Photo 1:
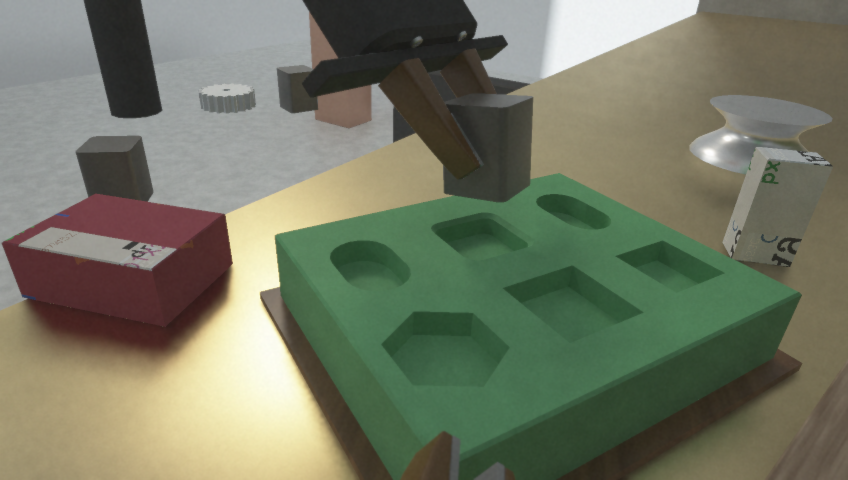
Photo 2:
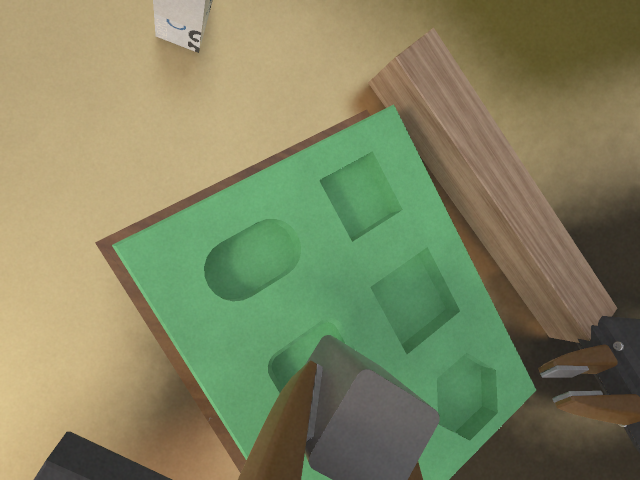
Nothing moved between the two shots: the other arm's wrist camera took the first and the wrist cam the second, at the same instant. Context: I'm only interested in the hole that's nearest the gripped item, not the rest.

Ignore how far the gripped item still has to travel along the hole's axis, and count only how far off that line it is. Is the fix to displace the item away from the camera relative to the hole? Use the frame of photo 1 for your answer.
No
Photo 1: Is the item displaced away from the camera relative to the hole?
Yes
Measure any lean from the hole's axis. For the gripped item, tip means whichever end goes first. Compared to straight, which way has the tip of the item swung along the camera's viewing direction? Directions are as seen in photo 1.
Toward the camera
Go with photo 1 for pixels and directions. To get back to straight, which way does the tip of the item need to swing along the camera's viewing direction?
Away from the camera
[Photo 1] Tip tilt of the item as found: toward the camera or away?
As found, the tip is tilted 5° toward the camera.
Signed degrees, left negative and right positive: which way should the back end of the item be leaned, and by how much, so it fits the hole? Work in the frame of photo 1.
+5°
